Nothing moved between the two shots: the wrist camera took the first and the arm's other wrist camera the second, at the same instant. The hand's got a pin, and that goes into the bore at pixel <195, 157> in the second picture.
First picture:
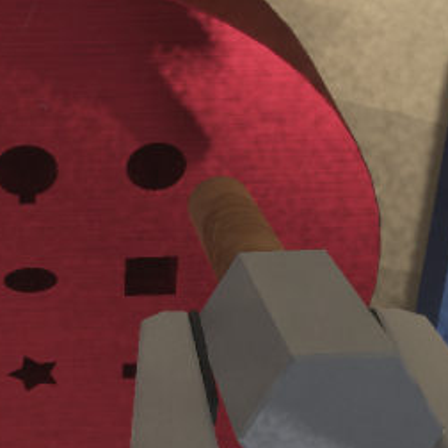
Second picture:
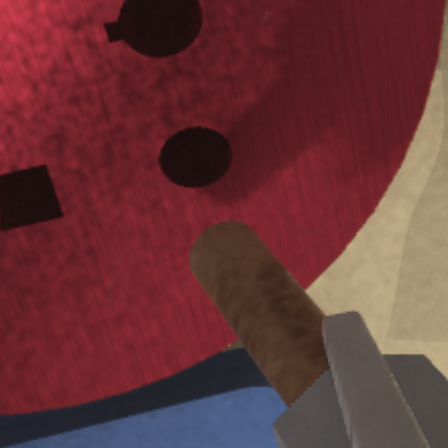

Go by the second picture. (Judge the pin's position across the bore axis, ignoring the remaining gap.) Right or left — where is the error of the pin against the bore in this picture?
Right
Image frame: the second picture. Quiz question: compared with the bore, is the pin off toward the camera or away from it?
Away from it
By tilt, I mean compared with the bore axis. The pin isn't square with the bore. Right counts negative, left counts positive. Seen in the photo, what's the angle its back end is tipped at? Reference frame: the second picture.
-17°
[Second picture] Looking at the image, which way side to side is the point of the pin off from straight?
Left
